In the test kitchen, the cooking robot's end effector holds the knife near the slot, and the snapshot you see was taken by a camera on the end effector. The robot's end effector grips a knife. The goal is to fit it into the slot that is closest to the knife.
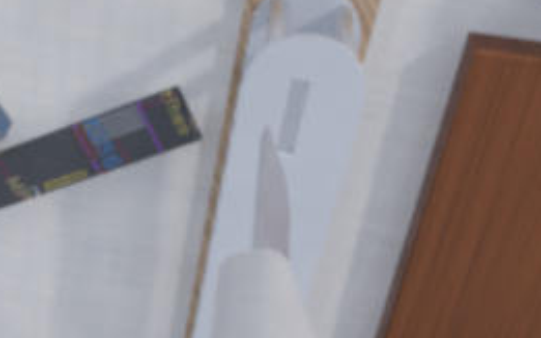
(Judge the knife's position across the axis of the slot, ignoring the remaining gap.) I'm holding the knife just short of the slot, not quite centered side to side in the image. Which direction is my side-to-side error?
Leftward.
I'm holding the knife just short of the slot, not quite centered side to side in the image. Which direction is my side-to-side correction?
Rightward.
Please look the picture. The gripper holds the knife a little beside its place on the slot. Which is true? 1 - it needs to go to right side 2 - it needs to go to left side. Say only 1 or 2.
1
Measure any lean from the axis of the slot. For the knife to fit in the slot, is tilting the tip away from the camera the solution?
No
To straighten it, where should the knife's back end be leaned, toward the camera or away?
It should be leaned away from the camera.
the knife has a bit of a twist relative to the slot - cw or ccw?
ccw
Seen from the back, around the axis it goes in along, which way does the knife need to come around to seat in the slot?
Clockwise
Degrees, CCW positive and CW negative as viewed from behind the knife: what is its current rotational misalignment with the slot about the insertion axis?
27°
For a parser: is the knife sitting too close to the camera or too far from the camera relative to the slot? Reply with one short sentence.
It is too close to the camera.
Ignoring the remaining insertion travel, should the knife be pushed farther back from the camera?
Yes.
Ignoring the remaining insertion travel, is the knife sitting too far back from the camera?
No.
